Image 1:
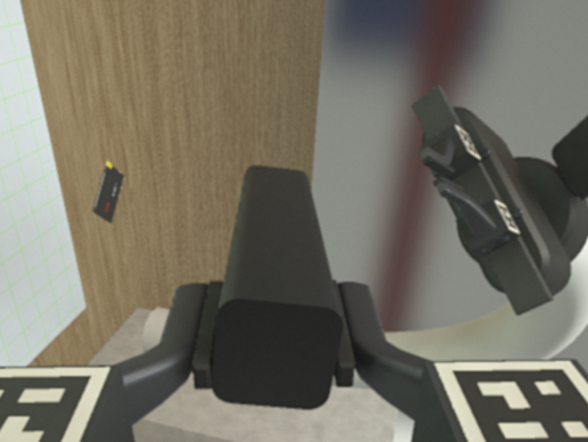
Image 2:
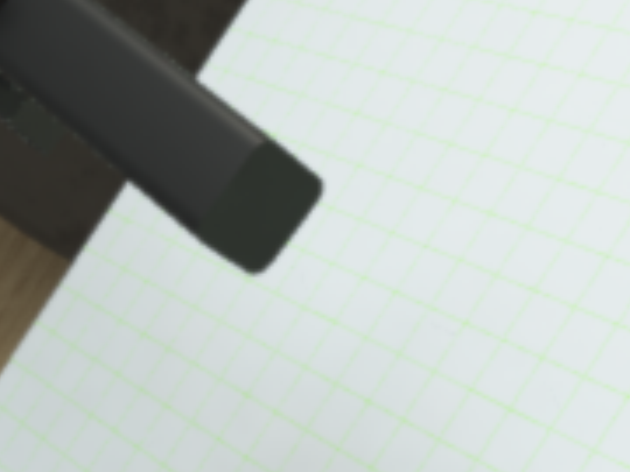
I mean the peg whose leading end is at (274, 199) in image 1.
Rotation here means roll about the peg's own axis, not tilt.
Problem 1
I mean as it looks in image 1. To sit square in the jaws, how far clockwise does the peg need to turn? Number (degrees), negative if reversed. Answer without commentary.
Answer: -7
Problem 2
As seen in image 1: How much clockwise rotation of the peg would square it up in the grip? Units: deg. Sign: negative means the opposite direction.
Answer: -7
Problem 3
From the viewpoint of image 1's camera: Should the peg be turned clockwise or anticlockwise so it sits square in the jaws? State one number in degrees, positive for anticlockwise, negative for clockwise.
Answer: 7
